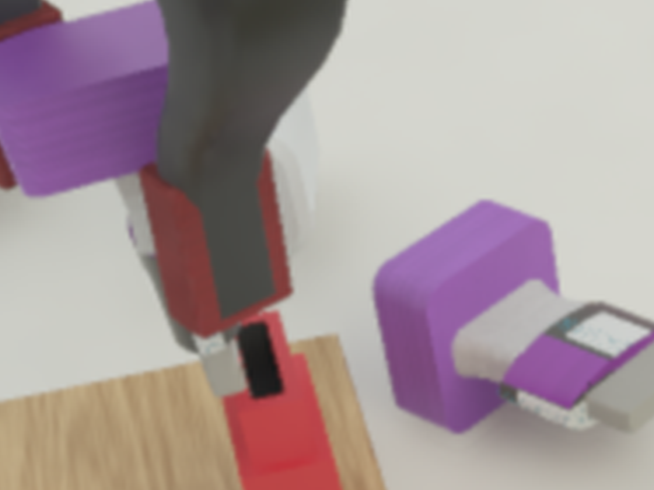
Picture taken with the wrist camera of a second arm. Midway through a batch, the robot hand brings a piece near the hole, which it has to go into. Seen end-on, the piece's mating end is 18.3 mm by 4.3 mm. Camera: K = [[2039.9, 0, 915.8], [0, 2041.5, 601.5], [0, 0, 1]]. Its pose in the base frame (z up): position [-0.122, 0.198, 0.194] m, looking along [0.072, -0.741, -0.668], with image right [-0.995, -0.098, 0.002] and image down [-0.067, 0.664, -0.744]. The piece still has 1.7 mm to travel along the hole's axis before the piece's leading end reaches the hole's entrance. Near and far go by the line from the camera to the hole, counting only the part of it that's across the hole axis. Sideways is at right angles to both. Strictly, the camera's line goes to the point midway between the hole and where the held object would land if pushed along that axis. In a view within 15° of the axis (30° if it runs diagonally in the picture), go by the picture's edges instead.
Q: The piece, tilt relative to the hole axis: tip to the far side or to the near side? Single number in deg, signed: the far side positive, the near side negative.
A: -9
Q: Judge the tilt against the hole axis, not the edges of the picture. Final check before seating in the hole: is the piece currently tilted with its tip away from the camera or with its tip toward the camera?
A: It is tilted with its tip 9° toward the camera.
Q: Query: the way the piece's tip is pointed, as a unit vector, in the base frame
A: [-0.16, 0.10, -0.98]
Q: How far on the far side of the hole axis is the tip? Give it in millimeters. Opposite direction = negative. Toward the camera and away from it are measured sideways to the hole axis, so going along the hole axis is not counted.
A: -2.6
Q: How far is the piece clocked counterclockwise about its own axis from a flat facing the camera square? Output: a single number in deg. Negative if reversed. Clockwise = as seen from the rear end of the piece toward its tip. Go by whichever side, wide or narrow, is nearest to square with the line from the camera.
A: -3
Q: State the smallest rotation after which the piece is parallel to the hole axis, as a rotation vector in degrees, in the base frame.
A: [-6, -9, 0]
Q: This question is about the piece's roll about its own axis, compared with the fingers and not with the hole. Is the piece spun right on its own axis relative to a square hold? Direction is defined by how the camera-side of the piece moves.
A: No
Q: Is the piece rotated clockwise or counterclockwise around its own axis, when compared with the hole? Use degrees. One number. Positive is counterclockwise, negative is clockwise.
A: 1
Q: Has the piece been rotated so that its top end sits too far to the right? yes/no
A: no
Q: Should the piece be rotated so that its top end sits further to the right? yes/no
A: yes
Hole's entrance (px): (259, 359)
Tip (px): (224, 366)
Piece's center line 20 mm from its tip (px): (170, 228)
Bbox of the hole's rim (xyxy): [232, 319, 286, 401]
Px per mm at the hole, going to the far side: 4.2
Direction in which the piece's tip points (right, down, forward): [0.15, 0.81, 0.57]
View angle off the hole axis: 57 degrees
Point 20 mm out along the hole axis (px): (225, 229)
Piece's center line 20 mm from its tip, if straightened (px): (189, 235)
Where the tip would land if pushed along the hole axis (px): (227, 377)
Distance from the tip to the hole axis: 5.2 mm
